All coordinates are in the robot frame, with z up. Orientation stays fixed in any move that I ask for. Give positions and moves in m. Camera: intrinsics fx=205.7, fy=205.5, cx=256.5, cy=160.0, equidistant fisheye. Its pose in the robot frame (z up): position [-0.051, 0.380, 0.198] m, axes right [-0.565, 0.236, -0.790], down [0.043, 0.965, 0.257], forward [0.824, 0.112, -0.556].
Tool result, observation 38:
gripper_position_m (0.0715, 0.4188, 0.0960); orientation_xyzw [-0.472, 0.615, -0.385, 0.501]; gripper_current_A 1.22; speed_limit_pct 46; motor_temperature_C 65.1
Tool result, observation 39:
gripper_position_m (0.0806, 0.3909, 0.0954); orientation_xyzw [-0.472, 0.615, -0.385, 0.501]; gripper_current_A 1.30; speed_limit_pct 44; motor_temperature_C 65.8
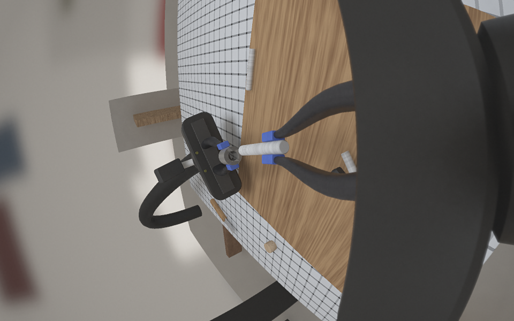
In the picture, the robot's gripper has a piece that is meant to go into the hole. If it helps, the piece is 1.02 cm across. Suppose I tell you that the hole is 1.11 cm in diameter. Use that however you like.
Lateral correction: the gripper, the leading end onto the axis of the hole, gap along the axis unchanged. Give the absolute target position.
(0.0812, 0.3954, 0.0982)
